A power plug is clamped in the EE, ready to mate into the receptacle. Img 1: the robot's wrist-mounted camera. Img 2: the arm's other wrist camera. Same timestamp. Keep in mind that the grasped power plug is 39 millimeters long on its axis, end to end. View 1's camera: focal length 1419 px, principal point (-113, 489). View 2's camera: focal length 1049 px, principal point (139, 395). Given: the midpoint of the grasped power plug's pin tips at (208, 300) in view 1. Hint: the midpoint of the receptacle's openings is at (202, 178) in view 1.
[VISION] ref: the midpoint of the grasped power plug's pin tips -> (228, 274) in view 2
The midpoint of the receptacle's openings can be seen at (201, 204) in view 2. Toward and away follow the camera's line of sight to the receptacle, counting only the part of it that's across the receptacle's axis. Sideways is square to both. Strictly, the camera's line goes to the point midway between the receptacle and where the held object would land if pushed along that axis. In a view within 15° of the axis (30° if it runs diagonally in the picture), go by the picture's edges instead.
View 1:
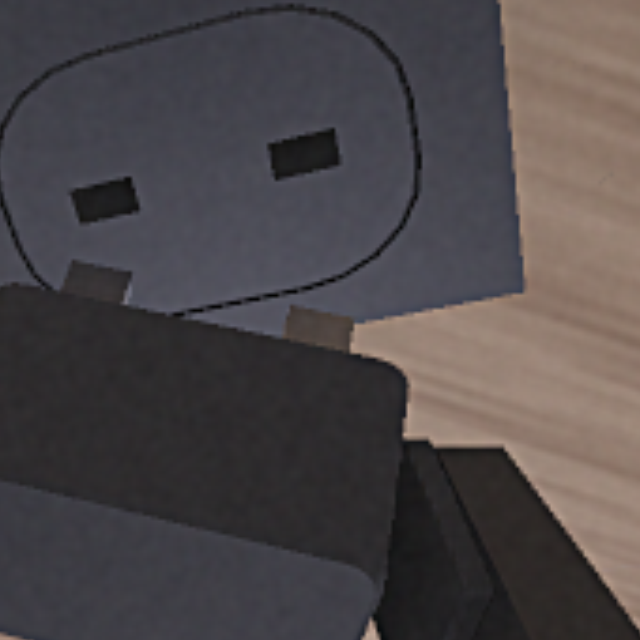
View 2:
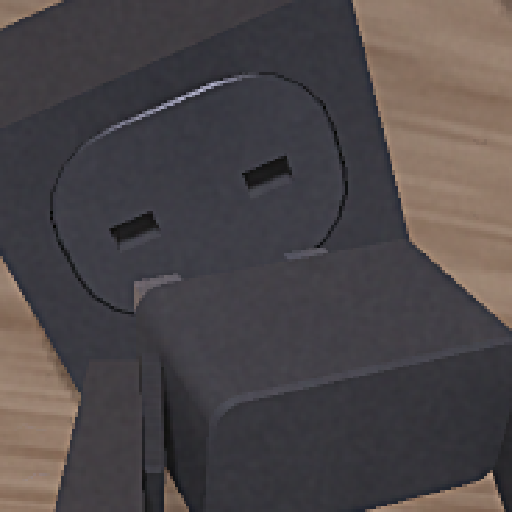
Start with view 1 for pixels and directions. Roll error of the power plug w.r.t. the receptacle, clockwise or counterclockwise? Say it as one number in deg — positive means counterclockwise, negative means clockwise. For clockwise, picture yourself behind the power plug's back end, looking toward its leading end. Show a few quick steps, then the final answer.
Across its leading end, its midline runs from (71, 272) to (350, 330)
Matched to the receptacle, that would run from (75, 312) to (353, 287)
So it's rolled about 21° clockwise
So: -21

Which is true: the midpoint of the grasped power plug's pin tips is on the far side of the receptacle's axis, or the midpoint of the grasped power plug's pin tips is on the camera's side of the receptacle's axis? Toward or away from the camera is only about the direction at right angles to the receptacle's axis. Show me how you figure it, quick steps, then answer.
View 1: leading end at (208, 300), receptacle at (202, 178)
View 2: leading end at (228, 274), receptacle at (201, 204)
Let g be the gap along the axis, d the offset away from view 1's camera, and s the offset to the right in view 1
s ≈ 0.3 mm
In view 1 it looks 12.1 mm out along the axis: 0.54 g + 0.84 d = 12.1
In view 2 it looks 10.3 mm out along the axis: 0.54 g - 0.83 d - 0.15 s = 10.3
Solving: g = 20.8 mm, d = 1.1 mm
So: Far side
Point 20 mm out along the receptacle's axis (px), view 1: (205, 287)
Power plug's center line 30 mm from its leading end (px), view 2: (329, 399)
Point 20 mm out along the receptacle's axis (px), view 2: (229, 276)
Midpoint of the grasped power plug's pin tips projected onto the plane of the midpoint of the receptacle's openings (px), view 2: (199, 199)
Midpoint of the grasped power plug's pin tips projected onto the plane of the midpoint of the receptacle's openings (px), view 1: (204, 185)
